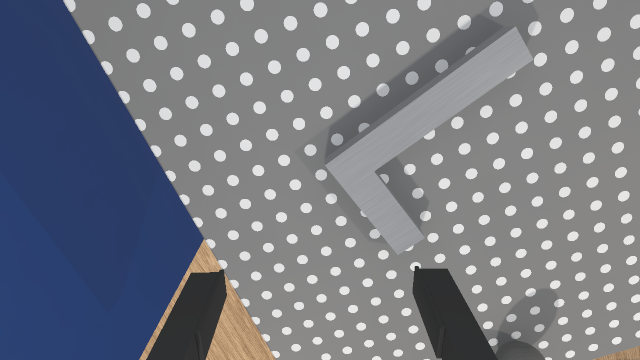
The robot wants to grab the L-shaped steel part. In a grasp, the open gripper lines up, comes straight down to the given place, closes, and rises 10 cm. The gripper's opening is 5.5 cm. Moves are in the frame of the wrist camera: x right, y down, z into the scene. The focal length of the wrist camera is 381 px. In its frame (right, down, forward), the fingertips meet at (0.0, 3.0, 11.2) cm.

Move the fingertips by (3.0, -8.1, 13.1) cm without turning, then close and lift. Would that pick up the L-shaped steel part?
No

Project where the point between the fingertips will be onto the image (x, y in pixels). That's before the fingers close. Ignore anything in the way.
(367, 99)

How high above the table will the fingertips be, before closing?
0.9 cm

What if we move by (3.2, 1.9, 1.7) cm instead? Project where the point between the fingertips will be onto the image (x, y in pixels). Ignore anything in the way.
(414, 324)

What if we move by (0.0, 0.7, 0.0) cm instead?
(319, 304)

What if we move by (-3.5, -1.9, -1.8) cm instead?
(177, 224)

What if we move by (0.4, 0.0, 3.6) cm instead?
(328, 256)
